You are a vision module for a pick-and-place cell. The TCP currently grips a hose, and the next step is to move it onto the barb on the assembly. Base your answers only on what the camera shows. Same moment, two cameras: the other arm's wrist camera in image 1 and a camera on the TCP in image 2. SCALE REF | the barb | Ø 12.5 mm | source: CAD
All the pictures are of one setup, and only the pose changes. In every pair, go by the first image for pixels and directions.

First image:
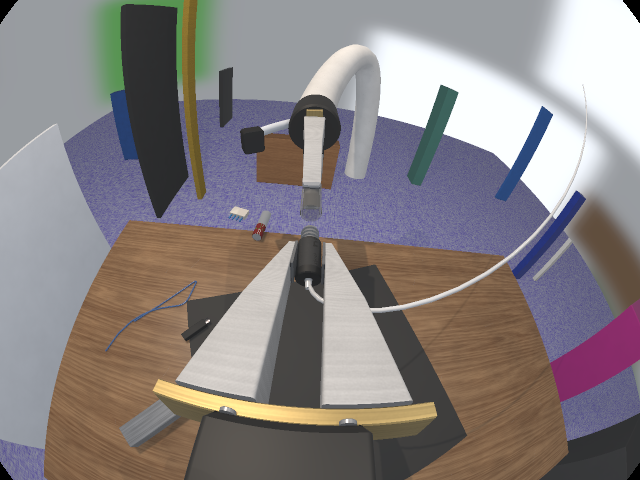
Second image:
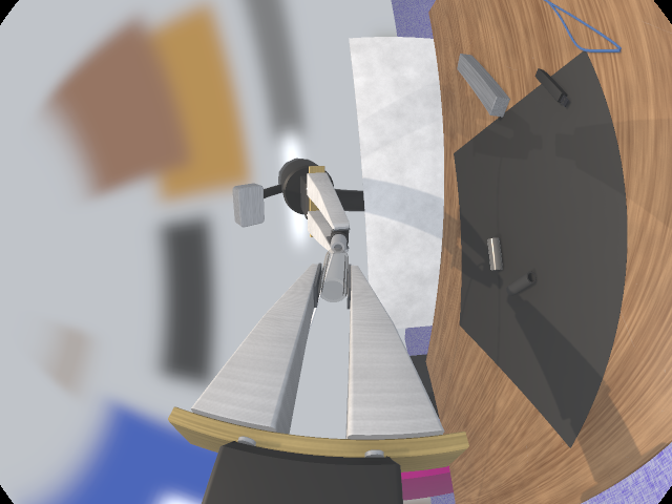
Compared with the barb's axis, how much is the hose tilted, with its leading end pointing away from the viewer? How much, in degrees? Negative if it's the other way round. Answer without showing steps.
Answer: 0.0
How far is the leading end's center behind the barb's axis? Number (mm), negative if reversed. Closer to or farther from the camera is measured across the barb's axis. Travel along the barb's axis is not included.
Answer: 0.0
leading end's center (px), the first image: (310, 213)

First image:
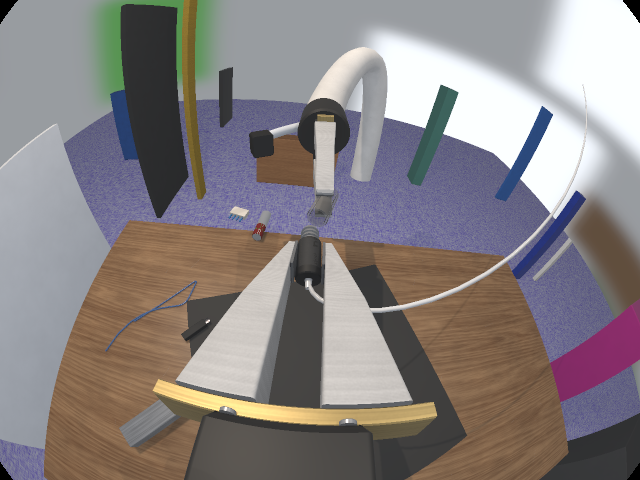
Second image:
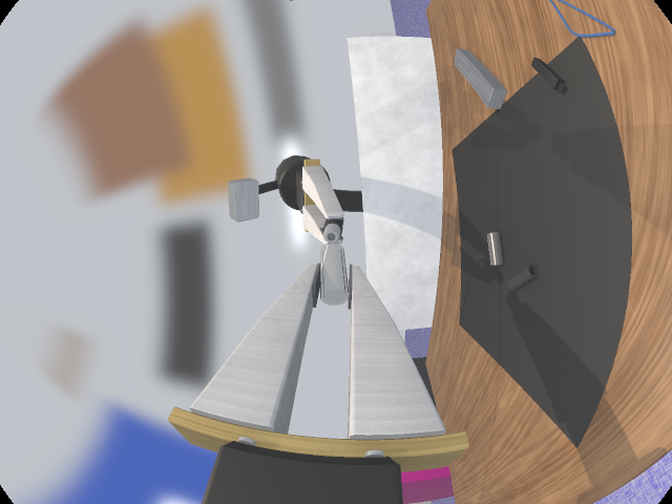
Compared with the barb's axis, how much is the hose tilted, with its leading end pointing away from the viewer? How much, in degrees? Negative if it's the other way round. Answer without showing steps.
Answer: -6.6
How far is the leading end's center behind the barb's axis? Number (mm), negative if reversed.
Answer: 1.8
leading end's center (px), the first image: (317, 217)

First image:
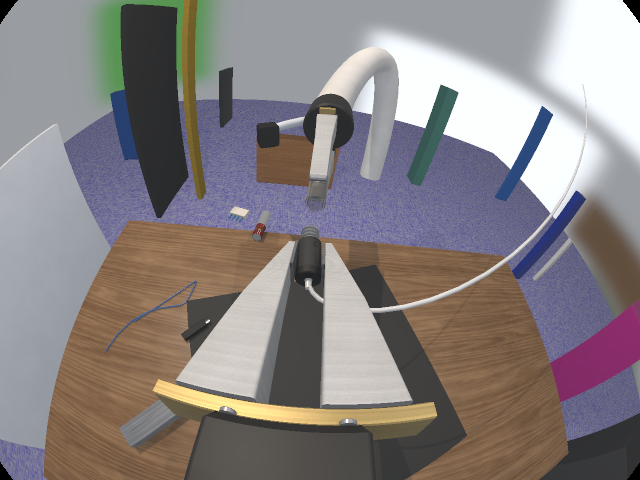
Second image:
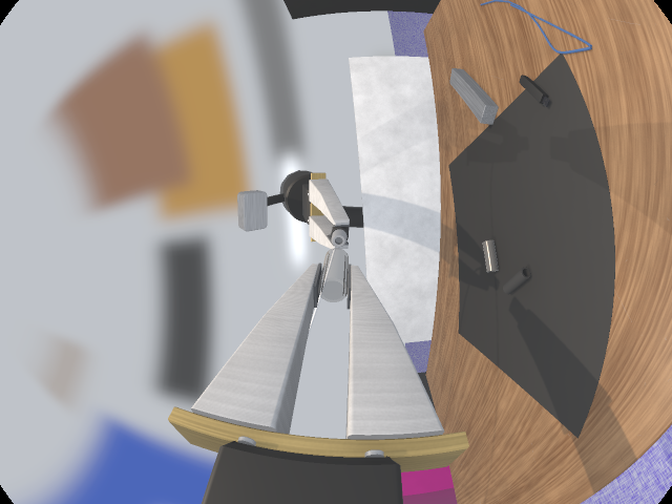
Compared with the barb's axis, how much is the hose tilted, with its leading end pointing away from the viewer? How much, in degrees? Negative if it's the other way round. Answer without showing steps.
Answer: 0.0
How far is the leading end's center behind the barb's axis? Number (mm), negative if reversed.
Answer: 0.1
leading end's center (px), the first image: (315, 204)

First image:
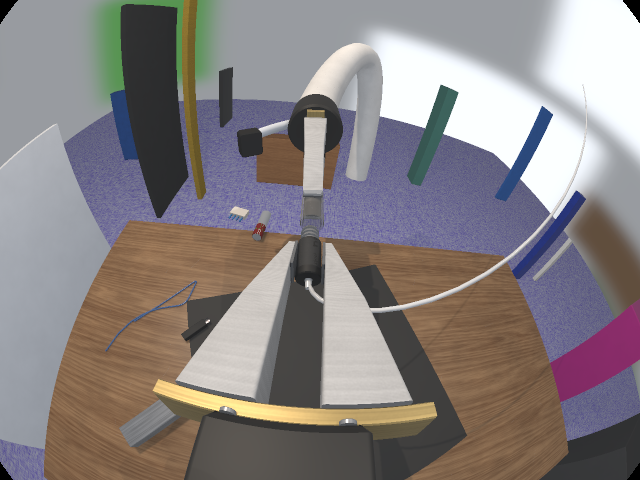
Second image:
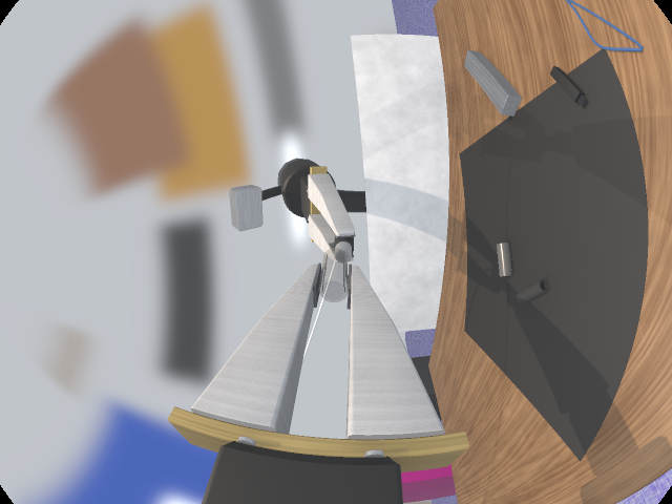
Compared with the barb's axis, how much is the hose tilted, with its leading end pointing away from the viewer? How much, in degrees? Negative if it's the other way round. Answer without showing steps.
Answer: -2.3
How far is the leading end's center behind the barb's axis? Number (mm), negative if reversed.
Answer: -5.3
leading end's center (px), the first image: (311, 224)
